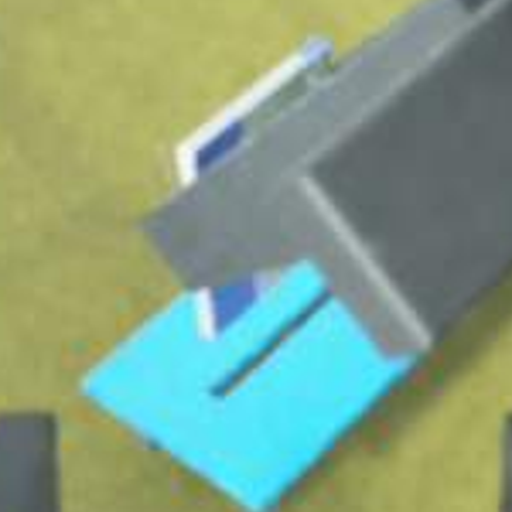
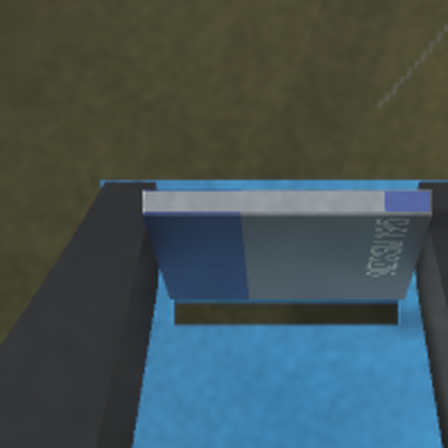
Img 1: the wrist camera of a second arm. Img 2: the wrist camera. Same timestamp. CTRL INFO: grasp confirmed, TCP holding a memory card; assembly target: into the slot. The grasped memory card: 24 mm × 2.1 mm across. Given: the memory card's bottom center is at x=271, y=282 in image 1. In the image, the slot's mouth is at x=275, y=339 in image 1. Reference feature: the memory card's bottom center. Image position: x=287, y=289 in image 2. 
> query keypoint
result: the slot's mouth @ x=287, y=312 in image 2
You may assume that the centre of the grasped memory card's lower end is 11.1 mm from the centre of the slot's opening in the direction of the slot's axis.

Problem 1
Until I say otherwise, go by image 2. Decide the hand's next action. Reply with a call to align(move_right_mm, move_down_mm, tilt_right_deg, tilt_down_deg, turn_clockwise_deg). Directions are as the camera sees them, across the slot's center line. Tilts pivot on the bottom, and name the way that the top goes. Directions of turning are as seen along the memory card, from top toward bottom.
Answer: align(0.0, 0.0, 0, 0, 0)
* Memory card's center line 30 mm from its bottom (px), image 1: x=257, y=105
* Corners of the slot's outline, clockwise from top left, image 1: x=204, y=391, x=327, y=280, x=343, y=289, x=220, y=402
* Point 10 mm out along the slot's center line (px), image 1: x=271, y=288
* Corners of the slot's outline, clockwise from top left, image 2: x=174, y=299, x=400, y=299, x=400, y=325, x=173, y=325
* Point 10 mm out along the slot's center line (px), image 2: x=287, y=291
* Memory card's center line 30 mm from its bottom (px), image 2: x=287, y=208
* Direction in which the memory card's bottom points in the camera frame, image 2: [0.00, 0.39, 0.92]
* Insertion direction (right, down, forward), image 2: [0.00, 0.39, 0.92]
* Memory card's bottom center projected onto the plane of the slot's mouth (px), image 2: x=287, y=312
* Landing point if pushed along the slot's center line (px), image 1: x=275, y=339
